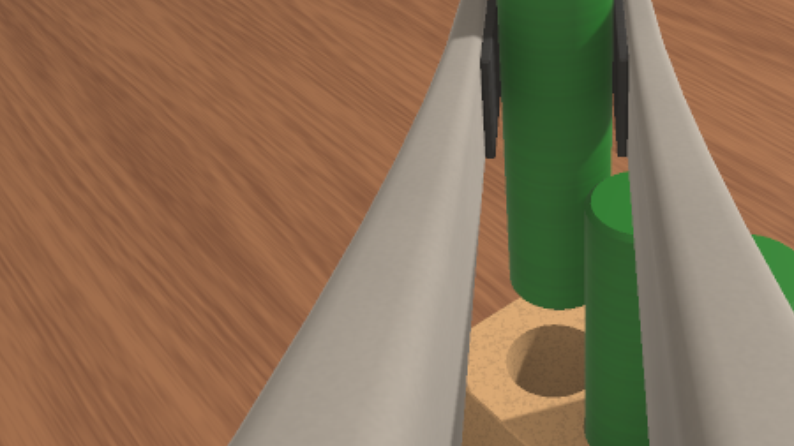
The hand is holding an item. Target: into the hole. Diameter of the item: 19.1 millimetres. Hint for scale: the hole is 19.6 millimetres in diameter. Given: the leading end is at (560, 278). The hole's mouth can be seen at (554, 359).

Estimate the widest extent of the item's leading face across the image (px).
90 px
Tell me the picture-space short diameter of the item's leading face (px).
61 px
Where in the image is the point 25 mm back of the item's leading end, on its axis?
(558, 171)
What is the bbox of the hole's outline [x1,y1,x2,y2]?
[505, 324, 602, 397]
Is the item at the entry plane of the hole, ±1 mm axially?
No
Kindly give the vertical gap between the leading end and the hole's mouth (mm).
23.8 mm
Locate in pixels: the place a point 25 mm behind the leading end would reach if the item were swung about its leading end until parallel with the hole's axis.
(558, 171)
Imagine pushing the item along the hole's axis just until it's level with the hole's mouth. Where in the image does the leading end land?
(561, 368)
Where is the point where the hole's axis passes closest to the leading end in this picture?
(552, 269)
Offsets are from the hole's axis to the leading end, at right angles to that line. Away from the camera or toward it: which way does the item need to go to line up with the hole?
away
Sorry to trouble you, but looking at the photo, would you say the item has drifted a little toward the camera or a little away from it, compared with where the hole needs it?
toward
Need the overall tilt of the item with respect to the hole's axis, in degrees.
0°
